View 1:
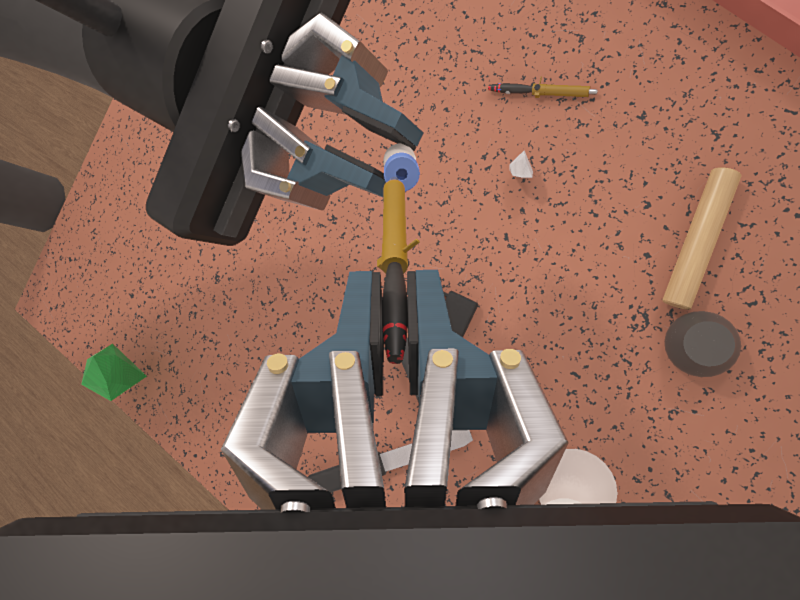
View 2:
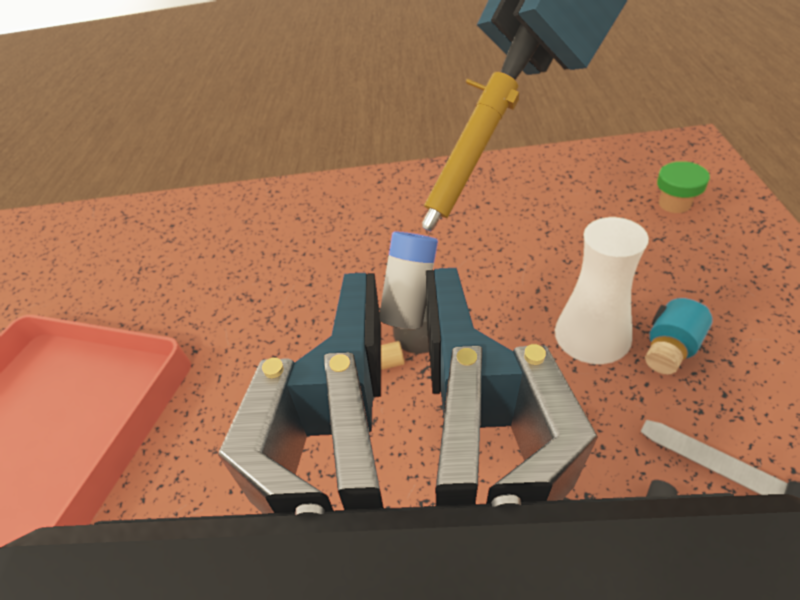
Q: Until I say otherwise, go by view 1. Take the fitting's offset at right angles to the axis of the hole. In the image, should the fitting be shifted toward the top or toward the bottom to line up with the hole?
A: Toward the top

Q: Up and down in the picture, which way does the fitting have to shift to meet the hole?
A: Up

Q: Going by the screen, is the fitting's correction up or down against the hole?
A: The correction is up on the screen.

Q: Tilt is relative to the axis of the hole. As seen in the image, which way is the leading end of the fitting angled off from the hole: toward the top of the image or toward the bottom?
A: top

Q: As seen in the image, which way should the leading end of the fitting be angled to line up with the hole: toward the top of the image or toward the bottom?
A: bottom

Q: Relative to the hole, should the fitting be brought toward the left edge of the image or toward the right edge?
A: It should be brought toward the right edge.

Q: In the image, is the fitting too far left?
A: Yes
